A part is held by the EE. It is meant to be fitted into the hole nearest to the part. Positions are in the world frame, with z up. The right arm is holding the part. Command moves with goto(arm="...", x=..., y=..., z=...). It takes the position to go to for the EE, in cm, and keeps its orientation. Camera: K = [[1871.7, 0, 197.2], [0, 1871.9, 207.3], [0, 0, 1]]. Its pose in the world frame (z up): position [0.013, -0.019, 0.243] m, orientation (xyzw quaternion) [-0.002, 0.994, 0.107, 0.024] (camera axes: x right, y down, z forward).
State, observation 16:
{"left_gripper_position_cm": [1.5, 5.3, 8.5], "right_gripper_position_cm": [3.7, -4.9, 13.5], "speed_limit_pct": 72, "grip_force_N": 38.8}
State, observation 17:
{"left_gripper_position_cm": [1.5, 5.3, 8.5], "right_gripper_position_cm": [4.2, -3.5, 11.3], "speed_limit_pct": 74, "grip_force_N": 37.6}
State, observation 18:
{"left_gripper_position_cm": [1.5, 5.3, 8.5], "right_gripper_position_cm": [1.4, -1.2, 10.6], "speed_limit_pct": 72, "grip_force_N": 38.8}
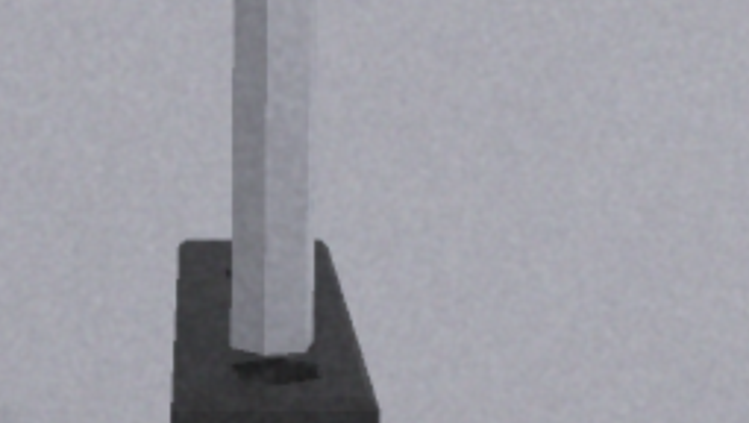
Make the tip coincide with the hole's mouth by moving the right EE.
goto(arm="right", x=1.4, y=-1.1, z=10.7)
